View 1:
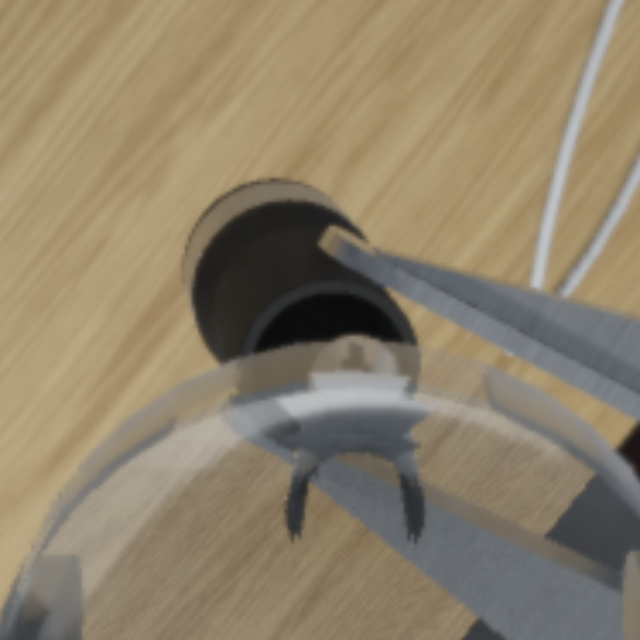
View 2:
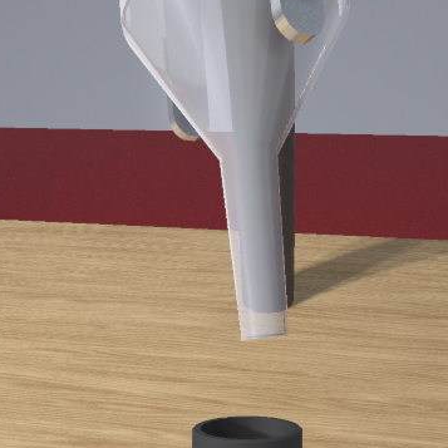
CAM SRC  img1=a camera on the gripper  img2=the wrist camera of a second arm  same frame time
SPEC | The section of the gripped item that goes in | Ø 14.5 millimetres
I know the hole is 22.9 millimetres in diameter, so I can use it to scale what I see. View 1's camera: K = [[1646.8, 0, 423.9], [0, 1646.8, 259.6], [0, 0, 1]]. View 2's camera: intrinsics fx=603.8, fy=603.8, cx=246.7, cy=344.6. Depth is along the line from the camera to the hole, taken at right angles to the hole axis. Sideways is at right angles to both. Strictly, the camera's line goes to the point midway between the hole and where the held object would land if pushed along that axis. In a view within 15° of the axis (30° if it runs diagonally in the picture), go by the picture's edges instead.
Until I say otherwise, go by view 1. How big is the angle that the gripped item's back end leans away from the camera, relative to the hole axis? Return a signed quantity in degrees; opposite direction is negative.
-5
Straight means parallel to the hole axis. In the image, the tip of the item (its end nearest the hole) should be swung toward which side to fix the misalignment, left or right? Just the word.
left
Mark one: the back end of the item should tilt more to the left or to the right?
right
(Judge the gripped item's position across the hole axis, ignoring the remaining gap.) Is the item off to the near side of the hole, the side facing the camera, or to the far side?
near
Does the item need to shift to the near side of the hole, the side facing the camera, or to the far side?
far
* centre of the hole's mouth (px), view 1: (329, 369)
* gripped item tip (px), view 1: (355, 378)
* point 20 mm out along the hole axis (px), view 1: (354, 413)
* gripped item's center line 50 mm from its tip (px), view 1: (355, 528)
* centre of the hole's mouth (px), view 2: (247, 427)
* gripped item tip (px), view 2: (265, 338)
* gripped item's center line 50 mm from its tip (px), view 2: (246, 140)
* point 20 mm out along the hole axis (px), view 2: (247, 345)
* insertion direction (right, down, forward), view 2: [0.00, 1.00, 0.10]
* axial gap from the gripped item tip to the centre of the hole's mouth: 21.4 mm
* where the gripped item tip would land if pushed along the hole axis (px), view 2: (265, 424)
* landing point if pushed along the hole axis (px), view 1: (328, 333)
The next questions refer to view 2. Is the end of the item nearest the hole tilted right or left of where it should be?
right
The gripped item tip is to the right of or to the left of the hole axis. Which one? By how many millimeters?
right, 4.4 mm
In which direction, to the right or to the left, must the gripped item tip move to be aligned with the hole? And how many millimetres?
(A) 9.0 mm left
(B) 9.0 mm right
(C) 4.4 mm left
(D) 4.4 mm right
C
